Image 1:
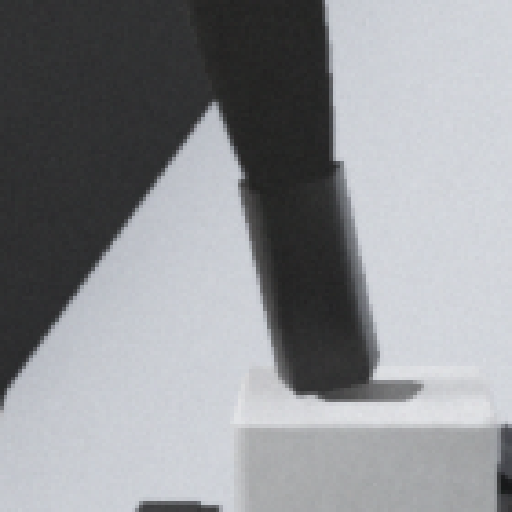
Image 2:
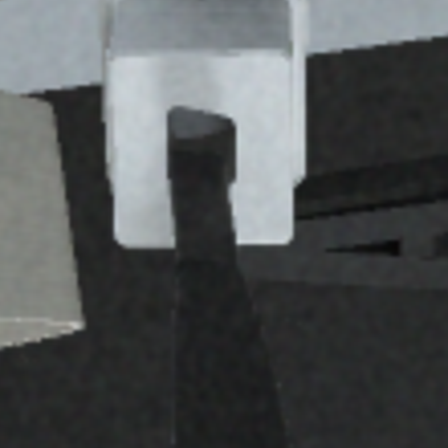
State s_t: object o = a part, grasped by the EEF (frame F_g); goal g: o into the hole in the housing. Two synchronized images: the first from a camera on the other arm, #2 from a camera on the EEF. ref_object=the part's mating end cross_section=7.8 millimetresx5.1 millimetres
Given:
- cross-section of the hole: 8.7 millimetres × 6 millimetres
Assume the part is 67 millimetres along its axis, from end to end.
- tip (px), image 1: [331, 379]
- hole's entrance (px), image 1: [365, 391]
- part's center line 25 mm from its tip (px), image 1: [265, 45]
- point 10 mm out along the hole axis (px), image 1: [365, 257]
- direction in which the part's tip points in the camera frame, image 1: [0.18, 0.94, 0.29]
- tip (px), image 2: [198, 182]
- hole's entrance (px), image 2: [201, 152]
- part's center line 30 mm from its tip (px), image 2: [226, 414]
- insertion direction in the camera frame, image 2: [0.00, -0.51, 0.86]
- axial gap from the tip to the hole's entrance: 1 mm
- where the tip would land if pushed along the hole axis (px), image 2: [198, 178]
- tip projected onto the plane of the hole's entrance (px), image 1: [331, 390]
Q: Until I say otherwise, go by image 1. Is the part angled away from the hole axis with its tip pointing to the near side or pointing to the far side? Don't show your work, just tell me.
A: far side
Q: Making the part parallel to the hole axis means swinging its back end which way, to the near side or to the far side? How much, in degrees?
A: far side, 5°
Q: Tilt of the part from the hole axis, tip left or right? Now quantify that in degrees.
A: right, 10°
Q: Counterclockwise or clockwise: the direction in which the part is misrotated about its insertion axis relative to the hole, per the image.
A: counterclockwise
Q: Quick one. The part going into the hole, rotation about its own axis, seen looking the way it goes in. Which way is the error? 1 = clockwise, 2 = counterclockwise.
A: 2
